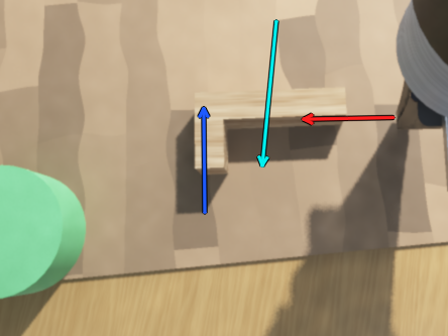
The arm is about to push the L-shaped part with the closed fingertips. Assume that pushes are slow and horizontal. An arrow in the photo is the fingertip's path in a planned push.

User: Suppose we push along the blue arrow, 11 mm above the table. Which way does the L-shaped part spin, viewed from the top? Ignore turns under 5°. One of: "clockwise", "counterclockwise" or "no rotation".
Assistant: clockwise
